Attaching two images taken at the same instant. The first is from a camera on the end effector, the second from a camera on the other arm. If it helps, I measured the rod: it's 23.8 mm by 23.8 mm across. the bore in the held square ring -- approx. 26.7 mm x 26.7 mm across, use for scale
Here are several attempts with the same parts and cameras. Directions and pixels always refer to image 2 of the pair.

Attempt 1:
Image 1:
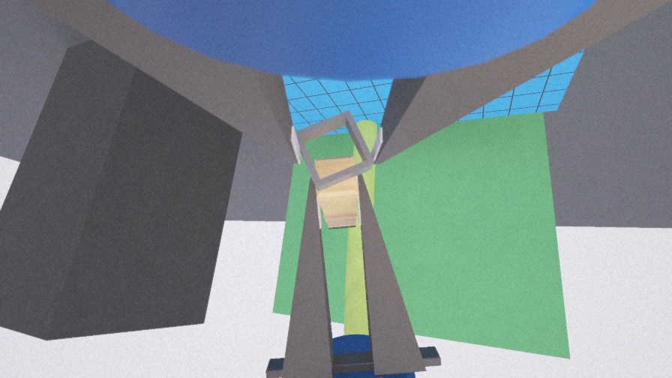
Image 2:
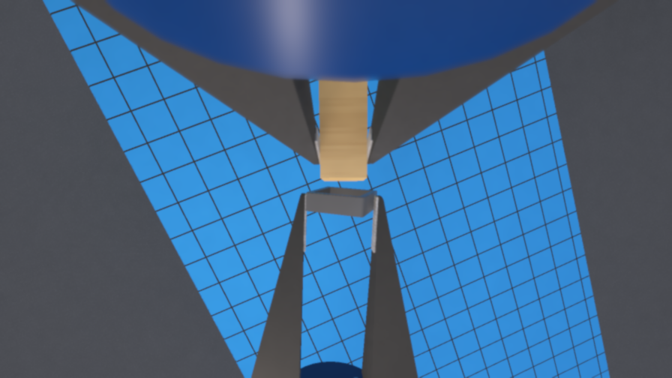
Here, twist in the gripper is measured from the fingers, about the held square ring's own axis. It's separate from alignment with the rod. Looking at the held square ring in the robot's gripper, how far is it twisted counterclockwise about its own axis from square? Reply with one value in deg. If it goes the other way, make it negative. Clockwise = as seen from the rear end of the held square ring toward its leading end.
24

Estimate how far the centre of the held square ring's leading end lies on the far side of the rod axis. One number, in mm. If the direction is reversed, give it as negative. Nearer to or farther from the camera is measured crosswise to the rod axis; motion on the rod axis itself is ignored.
10

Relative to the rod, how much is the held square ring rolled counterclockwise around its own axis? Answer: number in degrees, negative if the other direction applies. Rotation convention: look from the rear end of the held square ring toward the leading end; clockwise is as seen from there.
19

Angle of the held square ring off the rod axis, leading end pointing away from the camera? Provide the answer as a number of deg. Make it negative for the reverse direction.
1
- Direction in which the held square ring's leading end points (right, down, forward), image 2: [0.04, -0.99, -0.13]

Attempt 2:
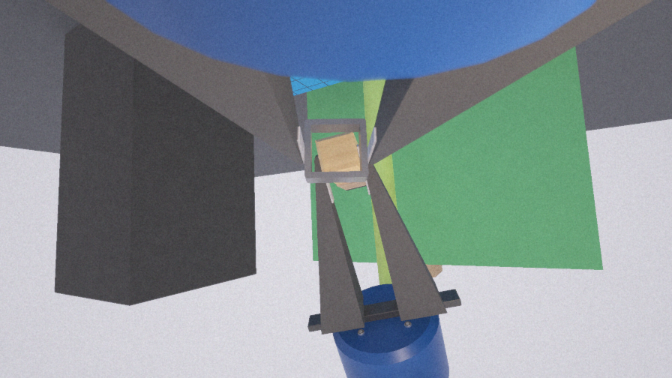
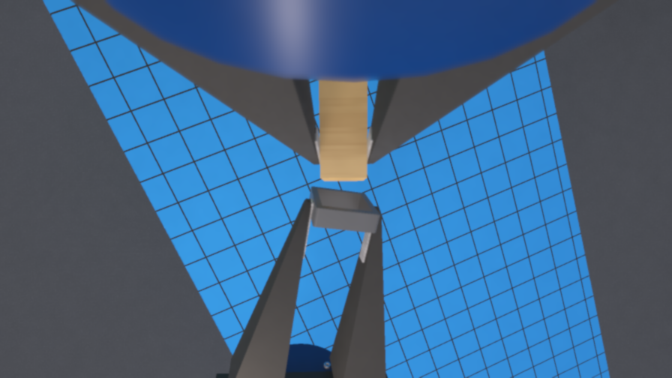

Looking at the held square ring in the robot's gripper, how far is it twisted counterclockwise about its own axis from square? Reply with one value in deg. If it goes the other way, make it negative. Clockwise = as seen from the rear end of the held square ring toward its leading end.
2

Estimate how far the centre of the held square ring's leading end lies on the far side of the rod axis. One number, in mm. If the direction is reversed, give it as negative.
-2

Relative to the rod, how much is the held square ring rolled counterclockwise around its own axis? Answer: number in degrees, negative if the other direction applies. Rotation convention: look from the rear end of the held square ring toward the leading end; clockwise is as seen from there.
-11

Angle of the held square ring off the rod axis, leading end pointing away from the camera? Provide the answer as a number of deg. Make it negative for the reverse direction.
-9
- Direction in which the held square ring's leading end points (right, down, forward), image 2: [0.18, -0.94, -0.29]
